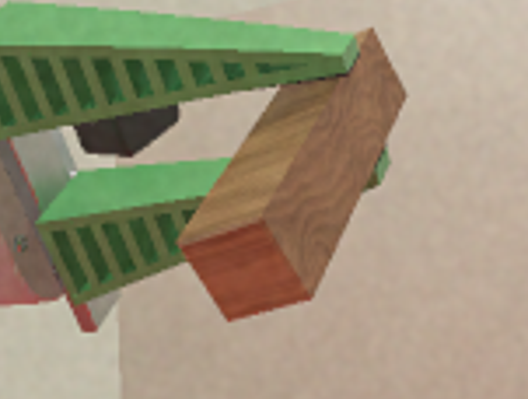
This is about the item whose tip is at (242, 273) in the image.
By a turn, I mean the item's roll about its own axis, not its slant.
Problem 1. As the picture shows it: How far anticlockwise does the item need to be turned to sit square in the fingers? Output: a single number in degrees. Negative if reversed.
-12.2
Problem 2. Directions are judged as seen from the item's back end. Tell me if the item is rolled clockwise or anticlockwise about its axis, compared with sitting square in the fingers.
Clockwise
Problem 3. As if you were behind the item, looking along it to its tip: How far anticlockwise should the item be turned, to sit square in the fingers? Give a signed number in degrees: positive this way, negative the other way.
12.2
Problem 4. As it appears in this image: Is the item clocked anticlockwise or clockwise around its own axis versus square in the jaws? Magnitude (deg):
Anticlockwise, 12.2°
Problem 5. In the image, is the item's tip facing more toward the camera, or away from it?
Toward
